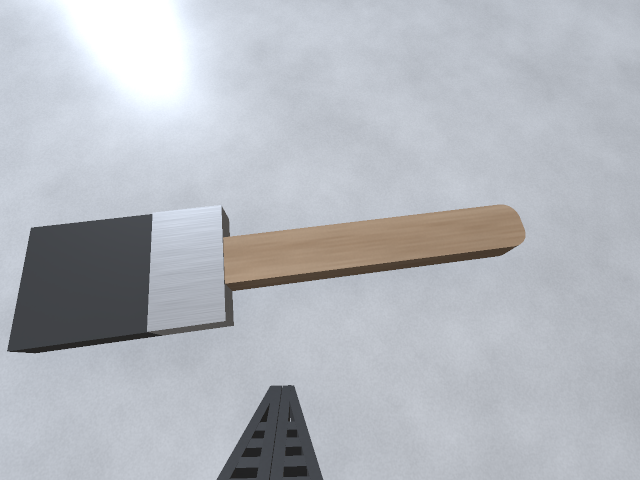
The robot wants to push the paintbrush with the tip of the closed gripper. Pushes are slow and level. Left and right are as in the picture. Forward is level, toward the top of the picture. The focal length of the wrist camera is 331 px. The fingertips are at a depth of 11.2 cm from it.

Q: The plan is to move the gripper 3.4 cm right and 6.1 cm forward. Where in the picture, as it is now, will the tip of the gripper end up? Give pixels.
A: (371, 227)

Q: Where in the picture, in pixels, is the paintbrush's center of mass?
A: (236, 263)

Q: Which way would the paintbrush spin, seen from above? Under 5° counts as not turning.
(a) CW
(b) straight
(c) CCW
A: c

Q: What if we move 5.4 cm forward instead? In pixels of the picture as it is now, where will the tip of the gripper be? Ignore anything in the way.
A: (288, 244)

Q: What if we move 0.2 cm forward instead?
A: (282, 386)
